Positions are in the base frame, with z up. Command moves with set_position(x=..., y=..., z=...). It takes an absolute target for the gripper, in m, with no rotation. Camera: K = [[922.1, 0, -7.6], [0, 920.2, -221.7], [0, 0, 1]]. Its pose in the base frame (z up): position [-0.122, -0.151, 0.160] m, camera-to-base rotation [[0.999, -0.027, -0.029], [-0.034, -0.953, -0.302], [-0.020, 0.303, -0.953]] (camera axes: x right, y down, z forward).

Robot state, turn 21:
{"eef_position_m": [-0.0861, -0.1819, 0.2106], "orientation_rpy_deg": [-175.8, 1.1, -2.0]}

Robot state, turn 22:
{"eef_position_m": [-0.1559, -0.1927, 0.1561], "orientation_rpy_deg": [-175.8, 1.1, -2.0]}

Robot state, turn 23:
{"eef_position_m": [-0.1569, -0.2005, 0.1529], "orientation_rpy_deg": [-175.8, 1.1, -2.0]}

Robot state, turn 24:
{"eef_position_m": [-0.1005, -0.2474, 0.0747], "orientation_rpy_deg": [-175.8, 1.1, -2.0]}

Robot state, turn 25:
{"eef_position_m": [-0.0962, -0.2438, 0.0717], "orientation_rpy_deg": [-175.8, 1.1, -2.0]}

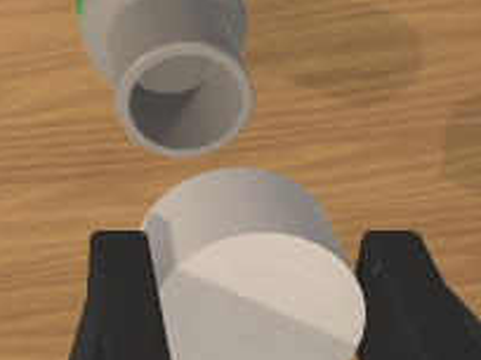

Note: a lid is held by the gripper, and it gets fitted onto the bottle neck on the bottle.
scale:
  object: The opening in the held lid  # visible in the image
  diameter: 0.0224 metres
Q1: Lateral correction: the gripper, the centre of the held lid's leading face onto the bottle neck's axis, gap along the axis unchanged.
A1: set_position(x=-0.0983, y=-0.2388, z=0.0717)

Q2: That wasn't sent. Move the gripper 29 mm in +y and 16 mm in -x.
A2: set_position(x=-0.1122, y=-0.2148, z=0.0717)
